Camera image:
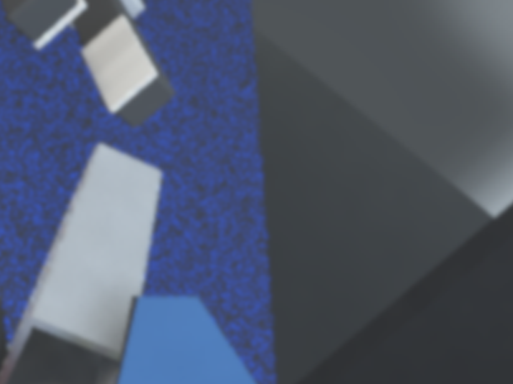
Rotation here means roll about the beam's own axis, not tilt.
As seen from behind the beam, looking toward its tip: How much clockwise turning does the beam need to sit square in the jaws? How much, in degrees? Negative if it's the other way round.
-26
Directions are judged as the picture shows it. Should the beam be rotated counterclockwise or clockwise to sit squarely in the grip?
counterclockwise
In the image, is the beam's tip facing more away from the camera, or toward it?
away
